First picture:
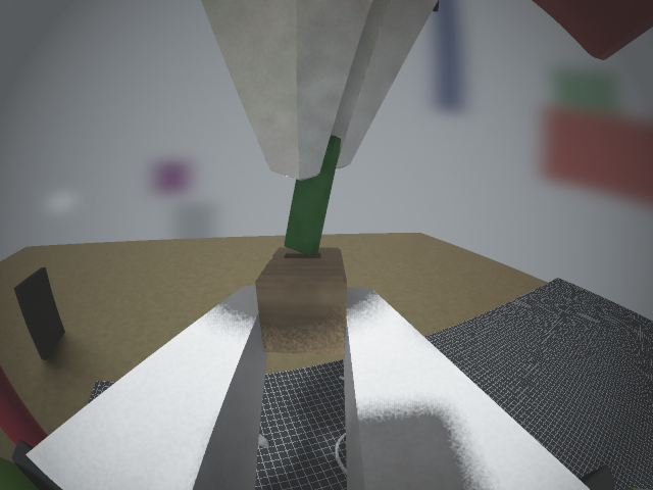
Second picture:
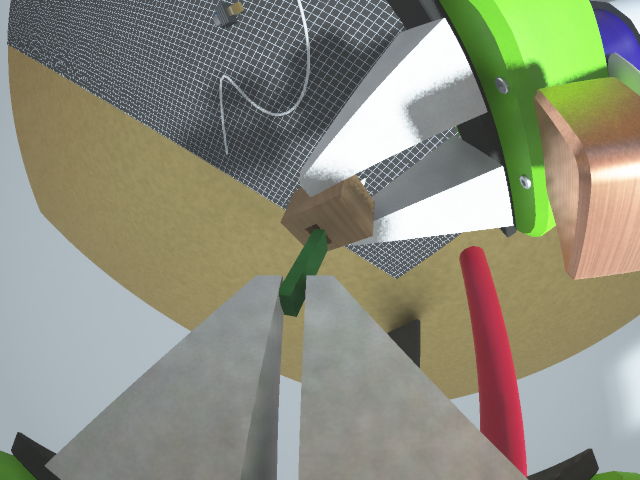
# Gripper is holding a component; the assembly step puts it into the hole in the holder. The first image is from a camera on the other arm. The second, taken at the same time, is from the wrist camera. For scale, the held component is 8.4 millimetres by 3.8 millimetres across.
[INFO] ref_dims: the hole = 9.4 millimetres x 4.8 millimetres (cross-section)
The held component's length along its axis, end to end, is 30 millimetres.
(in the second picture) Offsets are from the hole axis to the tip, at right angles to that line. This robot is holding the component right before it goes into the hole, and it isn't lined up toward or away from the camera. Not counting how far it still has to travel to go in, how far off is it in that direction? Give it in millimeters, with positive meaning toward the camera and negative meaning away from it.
+1 mm
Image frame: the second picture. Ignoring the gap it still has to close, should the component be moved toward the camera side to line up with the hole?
No
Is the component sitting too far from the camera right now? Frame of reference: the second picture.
No
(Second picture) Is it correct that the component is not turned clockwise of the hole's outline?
No
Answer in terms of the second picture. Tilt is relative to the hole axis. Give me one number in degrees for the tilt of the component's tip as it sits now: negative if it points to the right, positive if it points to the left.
-8°
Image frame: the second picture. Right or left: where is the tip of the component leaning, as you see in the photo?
right
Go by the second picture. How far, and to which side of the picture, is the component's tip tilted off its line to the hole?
8° to the right
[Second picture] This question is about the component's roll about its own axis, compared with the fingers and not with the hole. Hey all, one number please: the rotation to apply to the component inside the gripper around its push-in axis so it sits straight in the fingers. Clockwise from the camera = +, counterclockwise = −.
8°
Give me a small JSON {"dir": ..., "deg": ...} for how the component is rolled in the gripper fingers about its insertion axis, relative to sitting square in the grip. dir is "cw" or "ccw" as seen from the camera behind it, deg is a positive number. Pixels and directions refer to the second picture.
{"dir": "ccw", "deg": 8}
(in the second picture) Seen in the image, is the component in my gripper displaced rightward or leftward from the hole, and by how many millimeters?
Rightward, 1 mm
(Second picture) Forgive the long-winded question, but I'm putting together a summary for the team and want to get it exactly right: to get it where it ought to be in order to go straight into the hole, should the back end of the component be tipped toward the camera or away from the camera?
Away
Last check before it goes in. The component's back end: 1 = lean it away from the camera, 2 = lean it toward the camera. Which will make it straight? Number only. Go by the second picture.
1
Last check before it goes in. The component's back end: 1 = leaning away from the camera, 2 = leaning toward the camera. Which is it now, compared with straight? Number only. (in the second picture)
2
